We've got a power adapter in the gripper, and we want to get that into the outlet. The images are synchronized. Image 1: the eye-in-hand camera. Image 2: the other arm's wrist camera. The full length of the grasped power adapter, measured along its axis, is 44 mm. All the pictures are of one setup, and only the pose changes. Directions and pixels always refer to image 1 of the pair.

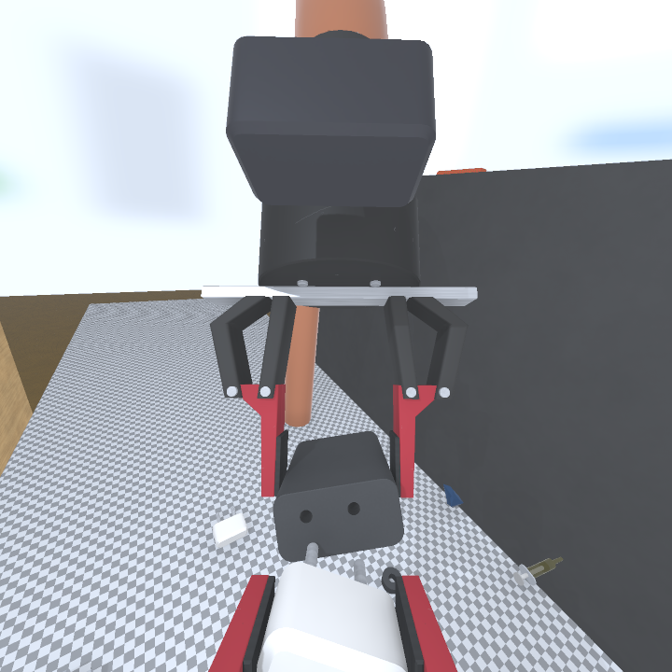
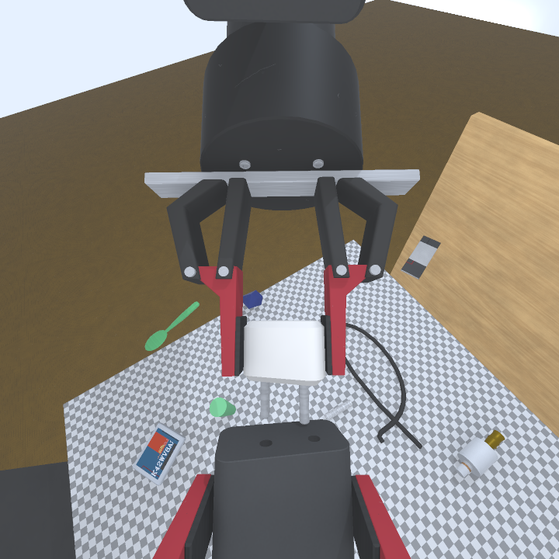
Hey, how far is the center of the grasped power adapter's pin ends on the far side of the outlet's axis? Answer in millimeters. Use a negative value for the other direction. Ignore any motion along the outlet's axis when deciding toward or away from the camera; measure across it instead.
16
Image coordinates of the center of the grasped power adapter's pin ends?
(336, 555)
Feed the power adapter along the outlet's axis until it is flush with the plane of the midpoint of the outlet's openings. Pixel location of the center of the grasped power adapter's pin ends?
(336, 553)

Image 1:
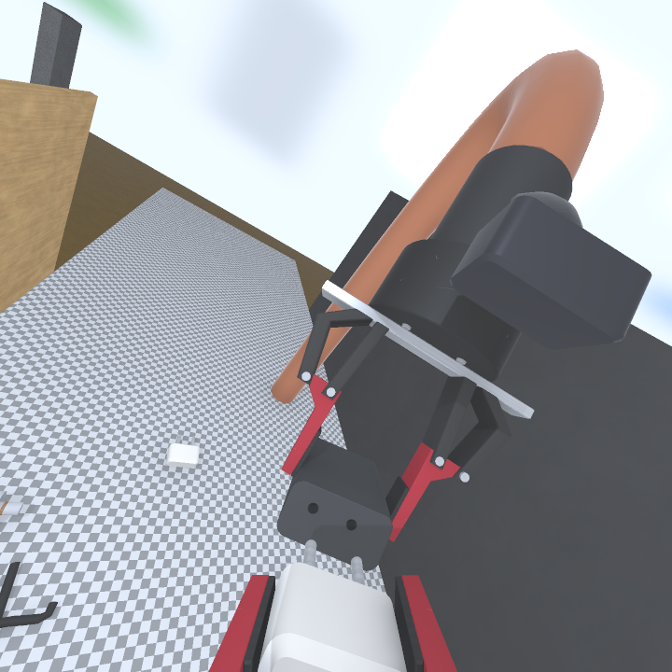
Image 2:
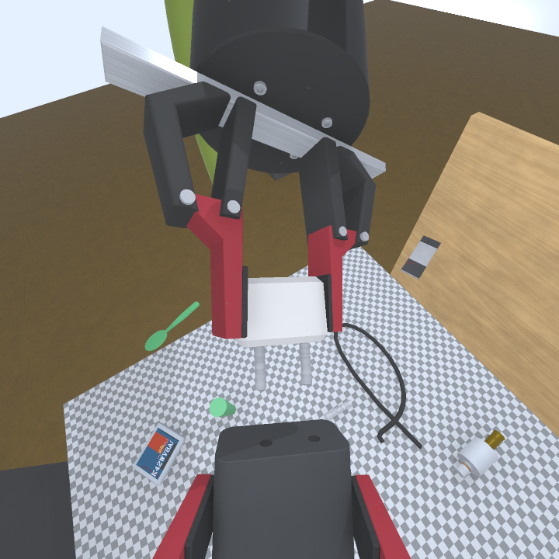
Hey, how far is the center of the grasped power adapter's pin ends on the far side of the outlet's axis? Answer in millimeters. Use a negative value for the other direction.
2
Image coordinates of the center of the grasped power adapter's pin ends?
(333, 552)
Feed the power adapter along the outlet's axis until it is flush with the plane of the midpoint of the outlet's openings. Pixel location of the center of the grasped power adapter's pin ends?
(334, 521)
